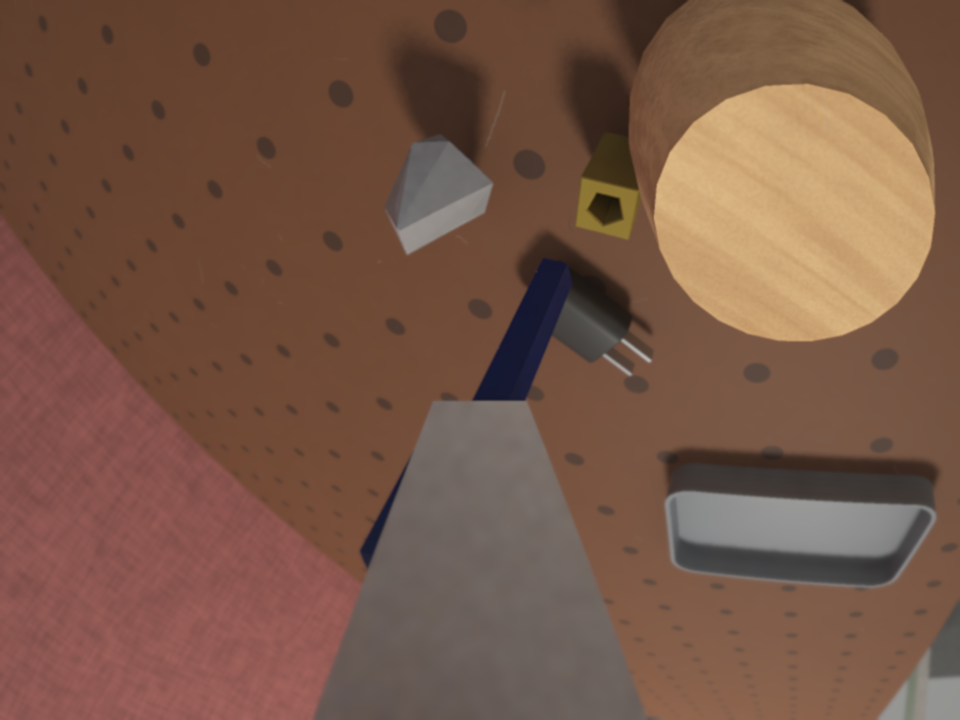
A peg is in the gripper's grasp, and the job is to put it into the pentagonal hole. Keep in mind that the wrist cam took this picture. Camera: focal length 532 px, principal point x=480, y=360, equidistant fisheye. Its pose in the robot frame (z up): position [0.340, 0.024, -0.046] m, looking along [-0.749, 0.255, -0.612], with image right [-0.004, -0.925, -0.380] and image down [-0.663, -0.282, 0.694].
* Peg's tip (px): x=553, y=274
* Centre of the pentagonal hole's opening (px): x=605, y=209
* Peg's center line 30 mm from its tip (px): x=513, y=363
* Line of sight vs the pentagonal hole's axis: 31.7 degrees
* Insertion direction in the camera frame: [0.38, -0.69, 0.61]
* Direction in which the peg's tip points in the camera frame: [0.35, -0.68, 0.64]
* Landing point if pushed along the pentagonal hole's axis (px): x=590, y=198
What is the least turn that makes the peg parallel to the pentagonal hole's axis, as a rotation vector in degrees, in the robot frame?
[-2, -2, 0]
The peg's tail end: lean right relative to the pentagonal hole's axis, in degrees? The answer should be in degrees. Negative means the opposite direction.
1.2
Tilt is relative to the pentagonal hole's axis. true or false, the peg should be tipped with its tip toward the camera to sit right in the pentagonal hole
true
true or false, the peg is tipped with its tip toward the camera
false
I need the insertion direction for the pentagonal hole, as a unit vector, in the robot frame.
[0.00, 0.00, -1.00]
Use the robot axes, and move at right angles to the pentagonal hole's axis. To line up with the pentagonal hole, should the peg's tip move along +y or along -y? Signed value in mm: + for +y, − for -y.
-4.8
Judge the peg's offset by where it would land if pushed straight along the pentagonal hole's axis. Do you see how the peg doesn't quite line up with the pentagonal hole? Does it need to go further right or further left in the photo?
It needs to go further right.
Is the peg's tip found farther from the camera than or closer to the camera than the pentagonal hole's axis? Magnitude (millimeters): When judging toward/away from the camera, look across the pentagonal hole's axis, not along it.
Closer, 1.1 mm
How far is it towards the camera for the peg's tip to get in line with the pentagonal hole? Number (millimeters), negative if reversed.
-1.1
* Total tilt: 2.5 degrees
